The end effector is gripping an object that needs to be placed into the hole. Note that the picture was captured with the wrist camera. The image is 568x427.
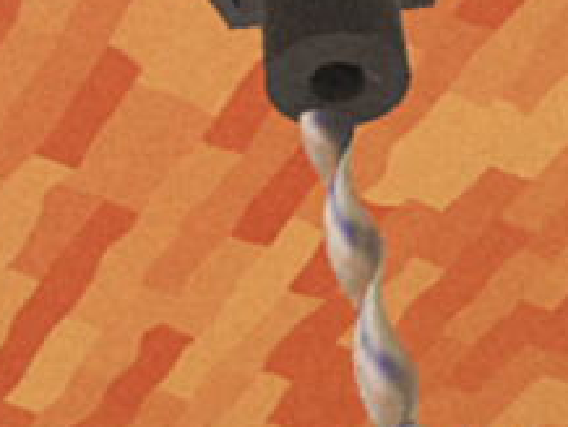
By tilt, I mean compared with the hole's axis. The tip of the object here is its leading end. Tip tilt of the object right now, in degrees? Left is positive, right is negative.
+6°

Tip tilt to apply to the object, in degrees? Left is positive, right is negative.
-6°

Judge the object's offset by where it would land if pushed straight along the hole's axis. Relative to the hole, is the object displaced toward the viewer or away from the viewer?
Away from the viewer

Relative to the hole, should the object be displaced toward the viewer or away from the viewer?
Toward the viewer

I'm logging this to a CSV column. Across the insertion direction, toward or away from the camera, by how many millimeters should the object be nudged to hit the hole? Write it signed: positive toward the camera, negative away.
2.7

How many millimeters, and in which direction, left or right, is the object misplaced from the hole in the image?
1.7 mm, left

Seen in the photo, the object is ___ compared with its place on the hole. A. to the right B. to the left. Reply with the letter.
B

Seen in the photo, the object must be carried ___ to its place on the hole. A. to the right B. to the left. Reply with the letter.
A
